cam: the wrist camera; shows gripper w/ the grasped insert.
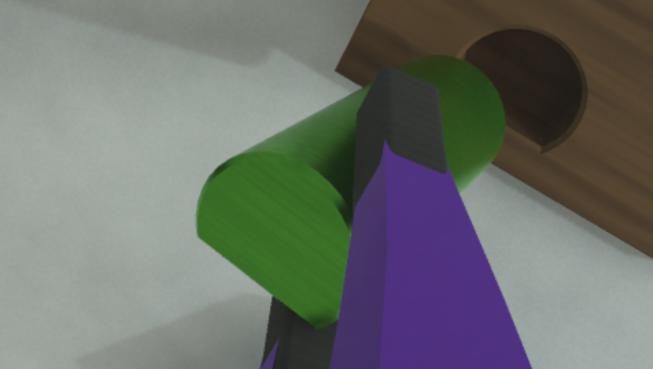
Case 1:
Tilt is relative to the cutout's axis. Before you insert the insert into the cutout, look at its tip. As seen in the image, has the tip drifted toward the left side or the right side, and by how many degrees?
The right side, 10 degrees
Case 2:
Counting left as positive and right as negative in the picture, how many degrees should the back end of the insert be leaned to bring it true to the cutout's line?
-10°
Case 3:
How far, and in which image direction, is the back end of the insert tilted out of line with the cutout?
10° to the left
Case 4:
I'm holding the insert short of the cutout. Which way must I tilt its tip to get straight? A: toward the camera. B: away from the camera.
A
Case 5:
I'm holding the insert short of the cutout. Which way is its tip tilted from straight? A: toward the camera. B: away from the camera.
B
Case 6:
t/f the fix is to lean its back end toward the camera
false
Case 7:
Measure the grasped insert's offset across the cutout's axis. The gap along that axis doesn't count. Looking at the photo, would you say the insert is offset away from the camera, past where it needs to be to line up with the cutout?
Yes
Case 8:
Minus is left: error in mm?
-10.1 mm
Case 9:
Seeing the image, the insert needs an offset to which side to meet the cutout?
The right
